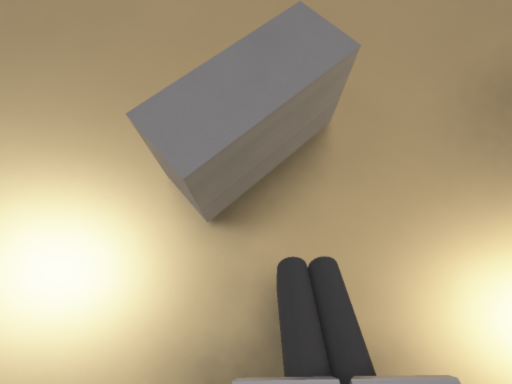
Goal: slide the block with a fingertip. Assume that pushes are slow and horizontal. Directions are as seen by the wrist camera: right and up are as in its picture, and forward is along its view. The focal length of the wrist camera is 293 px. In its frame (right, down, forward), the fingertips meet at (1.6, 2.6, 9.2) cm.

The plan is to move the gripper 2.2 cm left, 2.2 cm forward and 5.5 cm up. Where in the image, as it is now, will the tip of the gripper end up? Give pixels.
(239, 117)

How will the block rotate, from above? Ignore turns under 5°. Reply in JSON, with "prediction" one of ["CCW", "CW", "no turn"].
{"prediction": "CW"}
